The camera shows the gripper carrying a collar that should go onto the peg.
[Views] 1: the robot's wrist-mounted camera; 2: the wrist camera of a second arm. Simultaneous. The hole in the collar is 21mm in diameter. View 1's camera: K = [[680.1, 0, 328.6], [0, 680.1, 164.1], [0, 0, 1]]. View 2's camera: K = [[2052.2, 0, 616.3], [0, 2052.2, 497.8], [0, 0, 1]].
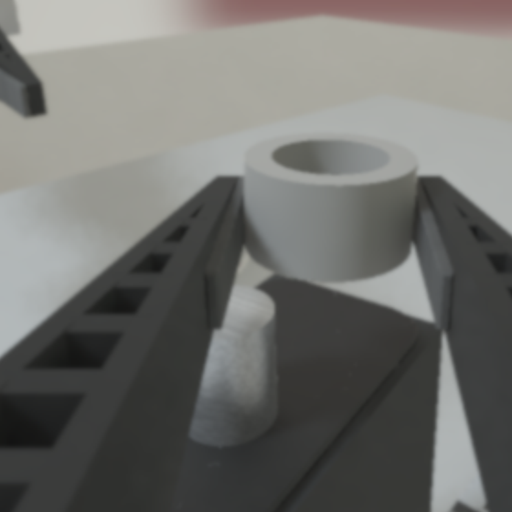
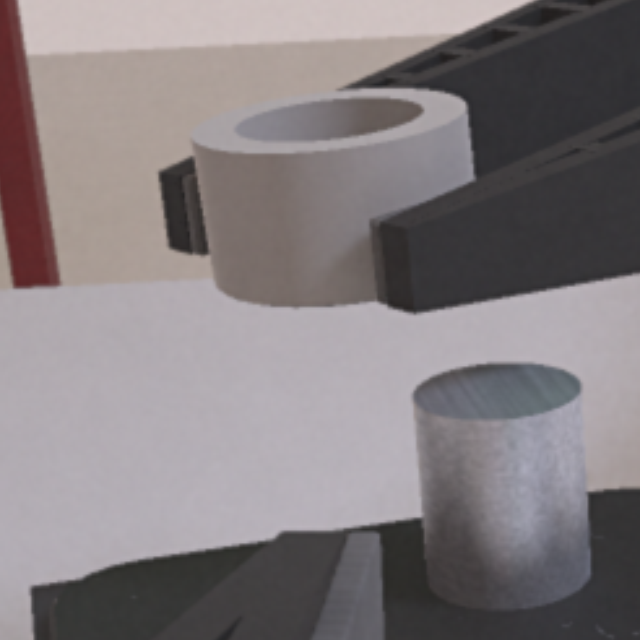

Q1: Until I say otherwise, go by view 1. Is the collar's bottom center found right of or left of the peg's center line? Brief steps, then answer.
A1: Bottom at (328, 243), peg at (223, 310)
Gap along the axis ≈ 11.9 mm
Pushed straight on, it lands at (328, 300)
Its miss has a component of 105.4 px right
Scale that way ≈ 5.36 px/mm
Offset = 105.4 / 5.36 = 19.7 mm
=> right

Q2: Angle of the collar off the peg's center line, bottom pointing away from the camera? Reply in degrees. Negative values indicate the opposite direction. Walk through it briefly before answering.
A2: Bottom at (328, 243)
10 mm back along its center line: (329, 193)
If it were straight, that would be at (328, 193)
The difference has a component of 0.5 px away from the camera
At about 2.14 px/mm, that's 0.5 / 2.14 = 0.2 mm
Its tail end leans asin(0.2 / 10) = 1° that way, so its bottom points towards the camera
=> -1
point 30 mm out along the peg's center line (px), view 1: (214, 157)
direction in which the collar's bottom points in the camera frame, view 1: [-0.03, 0.95, 0.31]
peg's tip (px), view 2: (497, 390)
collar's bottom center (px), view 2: (349, 266)
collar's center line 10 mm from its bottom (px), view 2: (337, 180)
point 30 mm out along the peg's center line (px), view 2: (479, 124)
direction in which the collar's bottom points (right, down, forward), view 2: [0.08, 0.92, 0.39]
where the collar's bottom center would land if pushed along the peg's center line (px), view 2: (358, 365)
